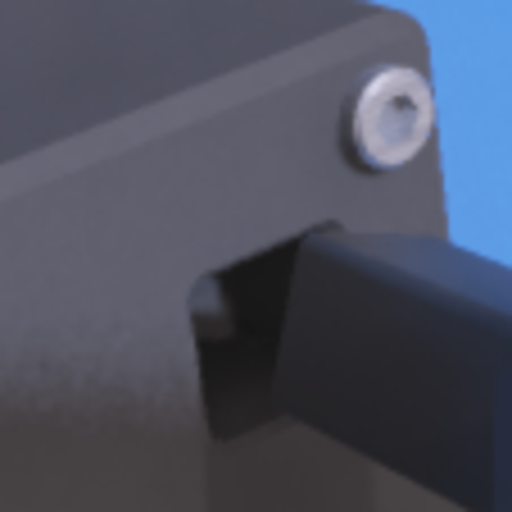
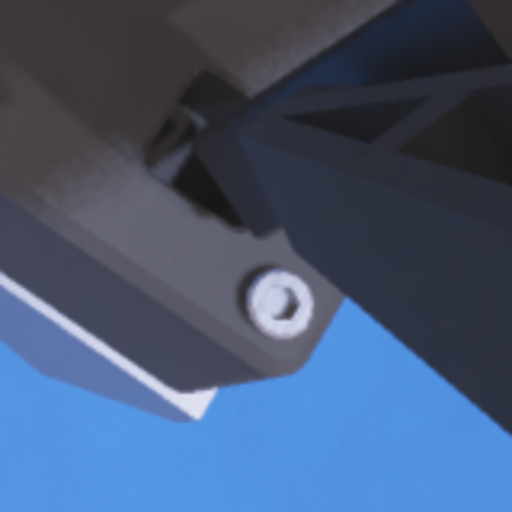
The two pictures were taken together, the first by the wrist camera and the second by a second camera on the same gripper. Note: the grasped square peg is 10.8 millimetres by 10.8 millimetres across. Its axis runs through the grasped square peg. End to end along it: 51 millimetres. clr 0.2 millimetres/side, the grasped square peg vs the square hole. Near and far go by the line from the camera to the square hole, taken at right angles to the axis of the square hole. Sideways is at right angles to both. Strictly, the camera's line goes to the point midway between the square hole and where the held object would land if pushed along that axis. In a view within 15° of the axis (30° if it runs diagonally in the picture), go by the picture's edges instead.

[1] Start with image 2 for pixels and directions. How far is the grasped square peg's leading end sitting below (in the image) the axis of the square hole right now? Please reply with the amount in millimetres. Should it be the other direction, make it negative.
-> 3.1
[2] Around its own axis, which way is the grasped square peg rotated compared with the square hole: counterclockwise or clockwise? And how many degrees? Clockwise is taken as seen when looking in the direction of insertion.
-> clockwise, 22.5 degrees
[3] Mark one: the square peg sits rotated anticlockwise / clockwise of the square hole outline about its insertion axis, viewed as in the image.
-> clockwise
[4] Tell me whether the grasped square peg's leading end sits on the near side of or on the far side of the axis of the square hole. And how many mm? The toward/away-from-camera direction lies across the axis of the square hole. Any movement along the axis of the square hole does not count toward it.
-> far side, 0.5 mm
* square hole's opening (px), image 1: (278, 338)
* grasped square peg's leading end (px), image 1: (357, 322)
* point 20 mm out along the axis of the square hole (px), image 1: (491, 441)
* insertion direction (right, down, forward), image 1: [-0.52, -0.33, 0.79]
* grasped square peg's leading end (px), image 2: (271, 159)
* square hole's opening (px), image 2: (223, 146)
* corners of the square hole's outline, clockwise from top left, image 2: (203, 63), (304, 132), (243, 232), (140, 161)
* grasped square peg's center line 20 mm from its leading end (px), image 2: (361, 110)
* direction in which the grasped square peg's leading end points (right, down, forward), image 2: [-0.15, 0.22, 0.96]
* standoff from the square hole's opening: 7.2 mm
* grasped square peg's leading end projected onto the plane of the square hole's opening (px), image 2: (244, 173)
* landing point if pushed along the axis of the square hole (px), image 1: (284, 289)
